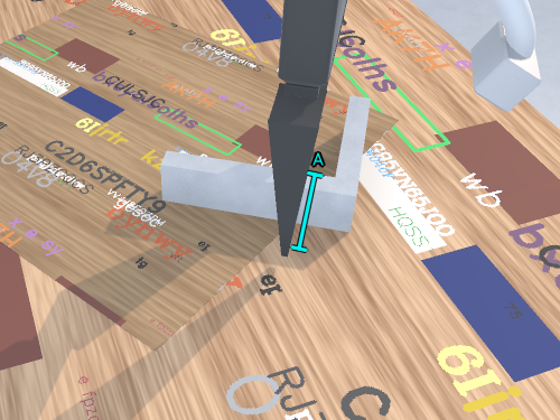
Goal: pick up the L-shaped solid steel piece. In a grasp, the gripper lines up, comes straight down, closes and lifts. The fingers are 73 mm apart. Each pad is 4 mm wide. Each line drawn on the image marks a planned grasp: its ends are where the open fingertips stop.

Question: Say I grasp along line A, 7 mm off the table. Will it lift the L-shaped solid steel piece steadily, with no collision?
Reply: Yes.
